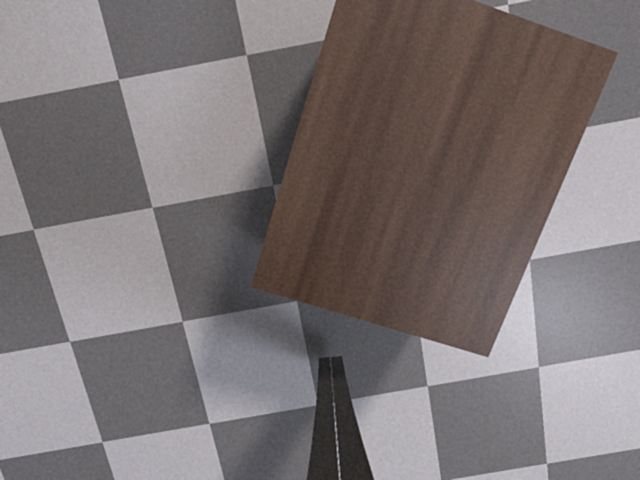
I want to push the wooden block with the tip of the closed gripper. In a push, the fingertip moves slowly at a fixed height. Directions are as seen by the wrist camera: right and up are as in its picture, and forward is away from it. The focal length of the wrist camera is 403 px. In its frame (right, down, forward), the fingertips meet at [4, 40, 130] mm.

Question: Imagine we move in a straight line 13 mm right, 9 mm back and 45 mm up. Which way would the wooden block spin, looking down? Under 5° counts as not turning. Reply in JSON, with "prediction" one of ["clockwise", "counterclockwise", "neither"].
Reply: {"prediction": "neither"}

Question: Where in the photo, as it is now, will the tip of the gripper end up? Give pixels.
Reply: [376, 225]

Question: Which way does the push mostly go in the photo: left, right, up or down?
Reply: up

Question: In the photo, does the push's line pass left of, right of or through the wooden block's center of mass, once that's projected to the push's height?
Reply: Through it
